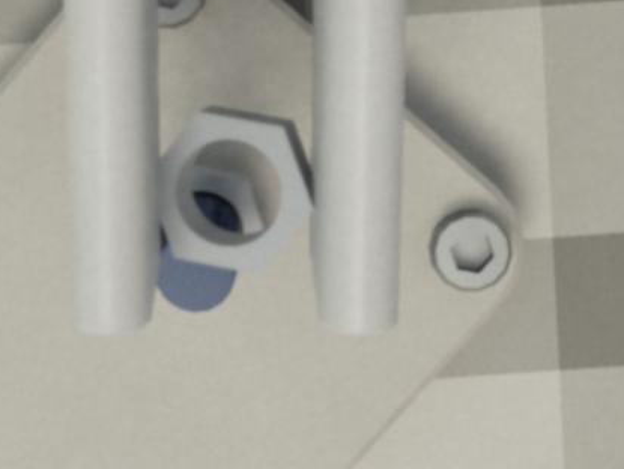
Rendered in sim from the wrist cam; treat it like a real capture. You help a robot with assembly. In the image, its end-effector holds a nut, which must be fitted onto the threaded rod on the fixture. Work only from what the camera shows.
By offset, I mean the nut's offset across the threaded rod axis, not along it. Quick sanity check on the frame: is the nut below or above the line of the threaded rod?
Above
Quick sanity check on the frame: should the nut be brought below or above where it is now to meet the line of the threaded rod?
Below
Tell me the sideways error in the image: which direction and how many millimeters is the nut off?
Right, 3.3 mm
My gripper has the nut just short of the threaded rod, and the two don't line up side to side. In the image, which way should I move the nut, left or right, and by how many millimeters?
Left, 3.3 mm
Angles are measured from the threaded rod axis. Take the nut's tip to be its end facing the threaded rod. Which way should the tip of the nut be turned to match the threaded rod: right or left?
Left
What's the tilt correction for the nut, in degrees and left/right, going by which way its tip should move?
9° left
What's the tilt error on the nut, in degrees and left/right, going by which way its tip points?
9° right
